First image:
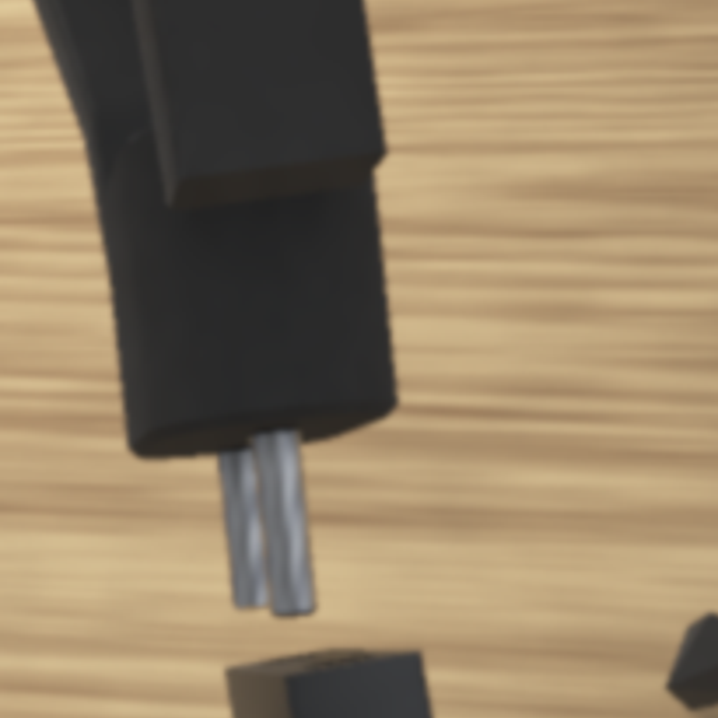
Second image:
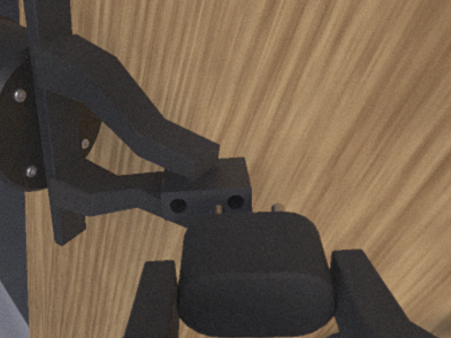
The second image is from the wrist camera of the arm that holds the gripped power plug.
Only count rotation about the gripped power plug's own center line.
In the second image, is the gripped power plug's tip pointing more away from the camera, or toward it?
Away
